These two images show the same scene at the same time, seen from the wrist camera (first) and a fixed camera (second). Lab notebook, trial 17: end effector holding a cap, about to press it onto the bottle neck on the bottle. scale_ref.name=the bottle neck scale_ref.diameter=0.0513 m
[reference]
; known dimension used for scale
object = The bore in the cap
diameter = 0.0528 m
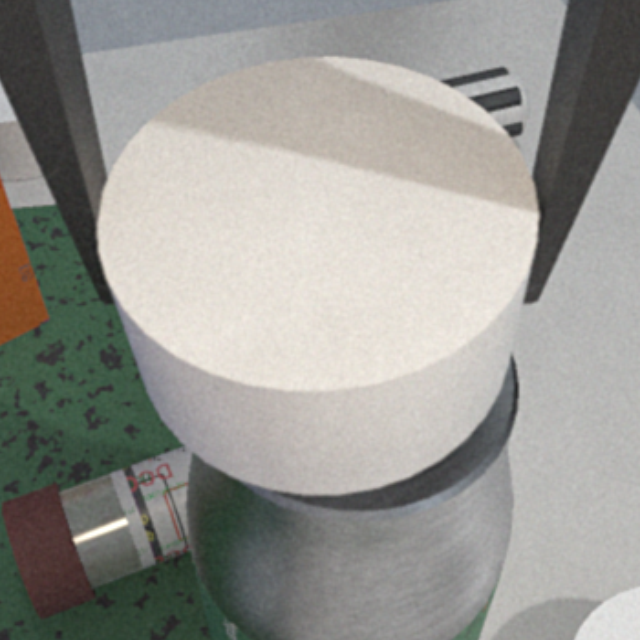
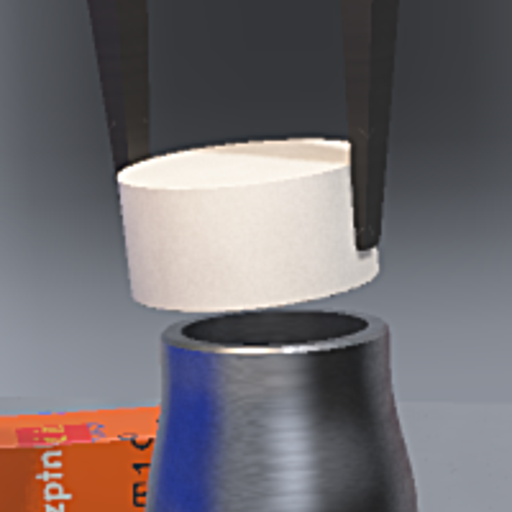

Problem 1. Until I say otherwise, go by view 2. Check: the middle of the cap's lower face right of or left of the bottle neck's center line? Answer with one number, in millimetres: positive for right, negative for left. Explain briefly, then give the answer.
Bottom at (255, 282), bottle neck at (274, 327)
Gap along the axis ≈ 9.7 mm
Pushed straight on, it lands at (257, 325)
Its miss has a component of 16.9 px left
Scale that way ≈ 4.48 px/mm
Offset = 16.9 / 4.48 = 3.8 mm
=> -3.8
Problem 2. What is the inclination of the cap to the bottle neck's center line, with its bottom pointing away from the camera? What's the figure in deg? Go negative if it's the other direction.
3
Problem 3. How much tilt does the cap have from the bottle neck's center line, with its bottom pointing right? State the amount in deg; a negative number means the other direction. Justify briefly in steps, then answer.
Bottom at (255, 282)
20 mm back along its center line: (246, 194)
If it were straight, that would be at (252, 193)
The difference has a component of 6.1 px left
At about 4.52 px/mm, that's 6.1 / 4.52 = 1.3 mm
Its top leans asin(1.3 / 20) = 4° that way, so its bottom points right
=> 4
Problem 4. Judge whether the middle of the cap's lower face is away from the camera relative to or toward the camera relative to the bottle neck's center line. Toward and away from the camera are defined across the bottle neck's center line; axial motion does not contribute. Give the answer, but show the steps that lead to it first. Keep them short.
View 2: bottom at (255, 282), bottle neck at (274, 327)
View 1: bottom at (323, 326), bottle neck at (355, 371)
Let g be the gap along the axis, d the offset away from view 2's camera, and s the offset to the right in view 2
s ≈ -3.8 mm
In view 2 it looks 10.2 mm out along the axis: 0.98 g + 0.18 d = 10.2
In view 1 it looks 6.5 mm out along the axis: 0.59 g + 0.68 d + 0.43 s = 6.5
Solving: g = 9.8 mm, d = 3.5 mm
=> Away
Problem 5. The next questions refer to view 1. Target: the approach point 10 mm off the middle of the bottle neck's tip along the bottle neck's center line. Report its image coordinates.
(357, 331)
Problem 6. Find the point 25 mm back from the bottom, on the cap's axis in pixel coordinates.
(317, 214)
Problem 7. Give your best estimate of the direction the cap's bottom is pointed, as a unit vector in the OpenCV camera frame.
[0.04, 0.55, 0.83]
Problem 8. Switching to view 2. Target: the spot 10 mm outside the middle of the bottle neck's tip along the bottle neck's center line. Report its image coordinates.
(272, 283)
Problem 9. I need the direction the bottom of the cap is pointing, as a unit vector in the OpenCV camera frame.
[0.09, 0.97, 0.24]
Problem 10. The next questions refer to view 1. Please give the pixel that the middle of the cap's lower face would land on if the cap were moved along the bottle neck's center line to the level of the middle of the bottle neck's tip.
(323, 364)
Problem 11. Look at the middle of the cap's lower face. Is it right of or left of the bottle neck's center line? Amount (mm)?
Left, 5.0 mm
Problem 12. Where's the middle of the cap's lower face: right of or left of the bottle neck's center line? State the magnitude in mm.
Left, 5.0 mm
